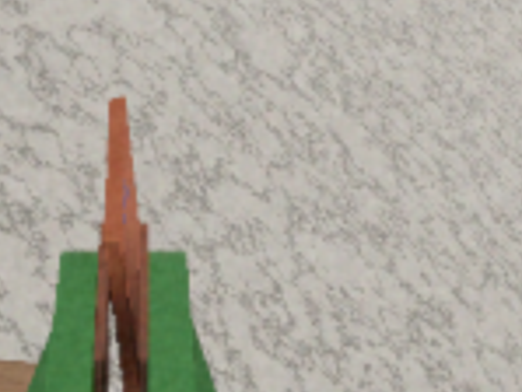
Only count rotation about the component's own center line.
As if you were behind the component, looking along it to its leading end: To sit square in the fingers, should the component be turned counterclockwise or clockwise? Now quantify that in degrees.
5° clockwise

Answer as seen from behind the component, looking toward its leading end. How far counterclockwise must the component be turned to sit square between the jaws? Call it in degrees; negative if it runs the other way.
-5
